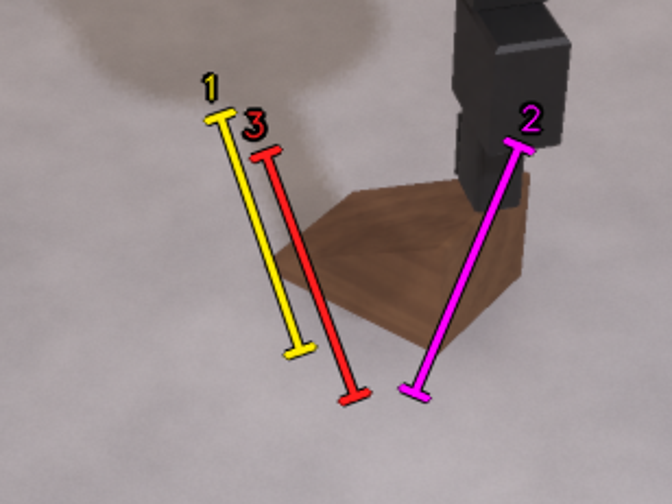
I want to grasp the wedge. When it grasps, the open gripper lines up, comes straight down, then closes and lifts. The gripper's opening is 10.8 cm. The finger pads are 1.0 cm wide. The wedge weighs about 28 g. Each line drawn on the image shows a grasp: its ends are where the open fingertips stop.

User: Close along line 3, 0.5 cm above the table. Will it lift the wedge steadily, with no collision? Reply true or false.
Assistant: false
